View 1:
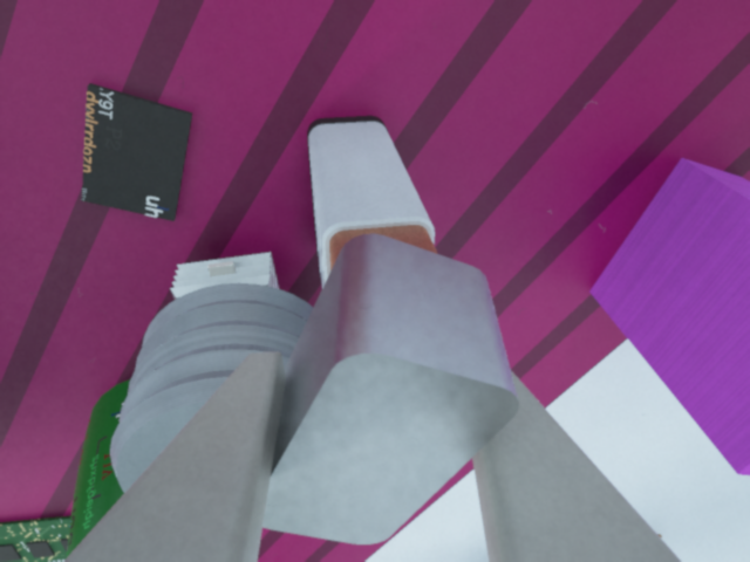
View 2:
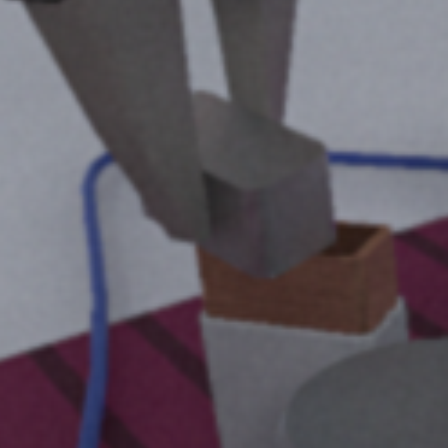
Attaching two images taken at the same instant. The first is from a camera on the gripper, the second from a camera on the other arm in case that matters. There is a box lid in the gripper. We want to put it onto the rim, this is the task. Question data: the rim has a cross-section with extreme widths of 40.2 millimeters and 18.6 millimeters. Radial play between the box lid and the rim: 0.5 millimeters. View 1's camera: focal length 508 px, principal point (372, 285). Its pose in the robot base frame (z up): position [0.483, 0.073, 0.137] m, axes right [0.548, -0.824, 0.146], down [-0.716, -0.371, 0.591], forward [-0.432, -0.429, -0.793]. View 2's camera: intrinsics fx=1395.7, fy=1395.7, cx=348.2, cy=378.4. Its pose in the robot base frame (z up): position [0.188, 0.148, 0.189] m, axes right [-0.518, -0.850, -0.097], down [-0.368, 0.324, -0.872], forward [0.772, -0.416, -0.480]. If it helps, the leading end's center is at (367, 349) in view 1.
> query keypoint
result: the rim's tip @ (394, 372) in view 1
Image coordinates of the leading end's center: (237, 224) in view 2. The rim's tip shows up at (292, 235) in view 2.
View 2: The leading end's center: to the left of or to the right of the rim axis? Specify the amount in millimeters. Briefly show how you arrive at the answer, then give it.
Leading end at (237, 224), rim at (292, 235)
Gap along the axis ≈ 3.8 mm
Pushed straight on, it lands at (239, 240)
Its miss has a component of 52.9 px to the left
Scale that way ≈ 4.72 px/mm
Offset = 52.9 / 4.72 = 11.2 mm
Final answer: left, 11.2 mm
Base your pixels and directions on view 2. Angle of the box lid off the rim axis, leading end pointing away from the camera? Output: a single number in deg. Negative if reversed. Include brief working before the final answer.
If it were straight, the box lid would be seen about 68° from end-on
It's seen about 59° from end-on
Its back end leans 68 - 59 = 9° nearer to the camera, so its leading end points further from the camera
Final answer: 9
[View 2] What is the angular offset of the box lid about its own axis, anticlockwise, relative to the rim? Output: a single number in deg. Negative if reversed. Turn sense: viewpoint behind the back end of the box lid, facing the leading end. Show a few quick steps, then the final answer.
Across its leading end, its midline runs from (196, 246) to (276, 203)
Matched to the rim, that would run from (213, 252) to (260, 198)
So it's rolled about 23° clockwise
Final answer: -23
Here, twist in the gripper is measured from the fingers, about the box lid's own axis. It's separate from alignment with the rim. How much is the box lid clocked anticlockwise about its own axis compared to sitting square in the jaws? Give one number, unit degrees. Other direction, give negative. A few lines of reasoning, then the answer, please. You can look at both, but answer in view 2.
Across its leading end, its midline runs from (196, 246) to (276, 203)
Square in the fingers, that would run from (213, 252) to (260, 198)
So it's rolled about 23° clockwise
Final answer: -23
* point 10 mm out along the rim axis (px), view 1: (405, 417)
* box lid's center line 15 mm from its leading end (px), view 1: (366, 431)
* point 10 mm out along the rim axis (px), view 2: (286, 190)
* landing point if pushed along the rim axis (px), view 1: (364, 334)
